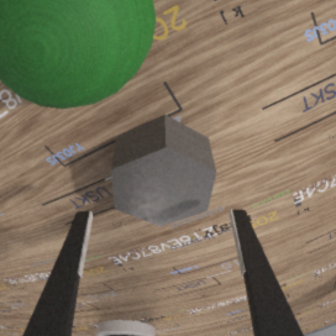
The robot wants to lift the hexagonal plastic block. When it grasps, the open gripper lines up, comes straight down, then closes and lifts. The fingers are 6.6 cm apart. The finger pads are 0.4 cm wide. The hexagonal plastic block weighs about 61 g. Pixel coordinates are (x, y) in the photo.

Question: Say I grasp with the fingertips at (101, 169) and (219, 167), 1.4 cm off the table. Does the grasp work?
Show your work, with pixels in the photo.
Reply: Way in: clear.
The fingers overlap it by 1.5 cm from their tips.
Width at the pads: 5.1 cm
Once gripped, the pads press on it head-on.
Weight: about 61 g
Center of mass: (162, 173), 0.3 cm horizontally from the middle of where it's gripped
The pads can hold that.
Answer: Yes.
